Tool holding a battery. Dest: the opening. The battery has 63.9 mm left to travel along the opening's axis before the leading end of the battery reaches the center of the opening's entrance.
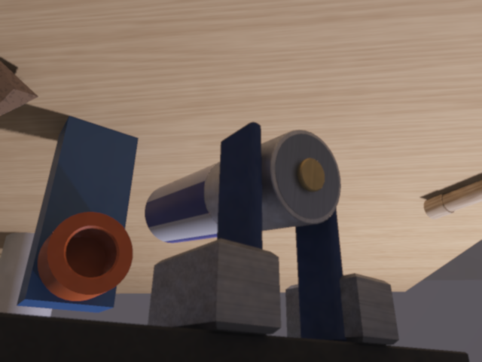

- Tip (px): (172, 213)
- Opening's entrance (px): (92, 251)
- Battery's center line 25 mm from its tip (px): (206, 204)
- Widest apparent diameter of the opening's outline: 51 px
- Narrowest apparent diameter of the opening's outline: 49 px
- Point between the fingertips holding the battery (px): (278, 150)
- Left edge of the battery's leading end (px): (144, 207)
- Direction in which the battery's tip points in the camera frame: [-0.57, 0.18, 0.80]
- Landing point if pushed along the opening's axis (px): (113, 251)
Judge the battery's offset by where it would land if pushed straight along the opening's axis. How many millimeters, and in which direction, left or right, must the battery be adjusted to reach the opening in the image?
9.6 mm, left
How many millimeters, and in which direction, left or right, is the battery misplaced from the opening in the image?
9.6 mm, right
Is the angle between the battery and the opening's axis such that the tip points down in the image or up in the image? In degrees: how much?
Up, 10°
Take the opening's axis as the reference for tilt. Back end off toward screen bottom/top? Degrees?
Toward screen bottom, 10°
